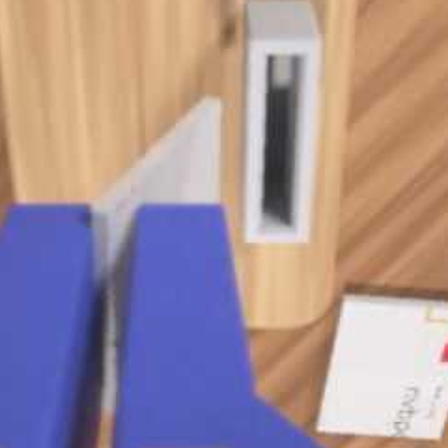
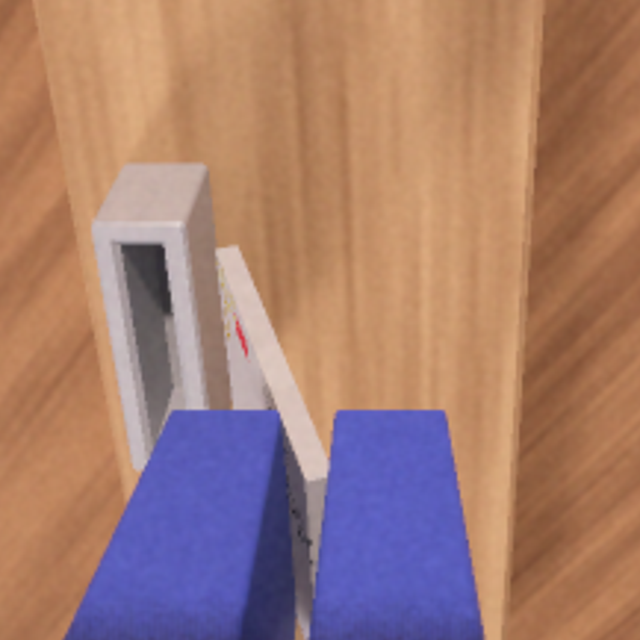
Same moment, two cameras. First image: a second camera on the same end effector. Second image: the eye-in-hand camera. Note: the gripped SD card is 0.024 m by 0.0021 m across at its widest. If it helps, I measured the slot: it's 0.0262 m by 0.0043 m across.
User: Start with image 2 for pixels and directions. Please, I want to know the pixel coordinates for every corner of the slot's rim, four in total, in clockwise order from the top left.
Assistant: (118, 246), (162, 246), (191, 455), (152, 455)
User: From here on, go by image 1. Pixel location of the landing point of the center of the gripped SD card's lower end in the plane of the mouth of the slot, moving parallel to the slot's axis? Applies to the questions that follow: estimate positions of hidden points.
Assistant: (211, 170)
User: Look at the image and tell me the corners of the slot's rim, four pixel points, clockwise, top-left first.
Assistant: (267, 56), (301, 56), (291, 229), (261, 229)
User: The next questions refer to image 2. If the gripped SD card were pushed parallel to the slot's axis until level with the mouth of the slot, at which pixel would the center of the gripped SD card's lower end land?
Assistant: (240, 329)
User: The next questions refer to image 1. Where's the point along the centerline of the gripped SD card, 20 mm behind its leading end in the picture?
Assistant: (151, 257)
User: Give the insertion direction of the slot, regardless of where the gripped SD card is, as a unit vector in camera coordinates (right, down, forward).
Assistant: [0.00, -0.47, 0.88]
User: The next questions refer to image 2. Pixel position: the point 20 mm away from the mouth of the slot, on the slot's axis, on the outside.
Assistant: (112, 482)
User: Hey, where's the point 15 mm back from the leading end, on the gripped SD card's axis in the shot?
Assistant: (273, 444)
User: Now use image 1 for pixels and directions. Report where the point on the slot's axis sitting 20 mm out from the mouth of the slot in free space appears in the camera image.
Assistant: (293, 235)
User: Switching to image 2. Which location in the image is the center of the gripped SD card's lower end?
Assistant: (236, 346)
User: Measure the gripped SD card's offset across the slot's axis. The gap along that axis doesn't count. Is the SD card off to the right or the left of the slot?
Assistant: It's off to the right.
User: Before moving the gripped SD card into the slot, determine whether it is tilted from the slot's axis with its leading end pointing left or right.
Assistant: Left
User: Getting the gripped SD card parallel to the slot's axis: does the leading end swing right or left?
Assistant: Right
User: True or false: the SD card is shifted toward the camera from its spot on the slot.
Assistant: True
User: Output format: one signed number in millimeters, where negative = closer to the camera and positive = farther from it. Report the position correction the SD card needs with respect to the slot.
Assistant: 6.3
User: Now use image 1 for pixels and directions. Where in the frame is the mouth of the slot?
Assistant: (280, 147)
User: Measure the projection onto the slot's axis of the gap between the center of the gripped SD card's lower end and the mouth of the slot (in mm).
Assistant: 3.2
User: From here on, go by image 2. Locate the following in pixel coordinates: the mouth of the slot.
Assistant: (156, 356)
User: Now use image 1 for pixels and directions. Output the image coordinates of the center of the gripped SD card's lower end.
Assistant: (212, 182)
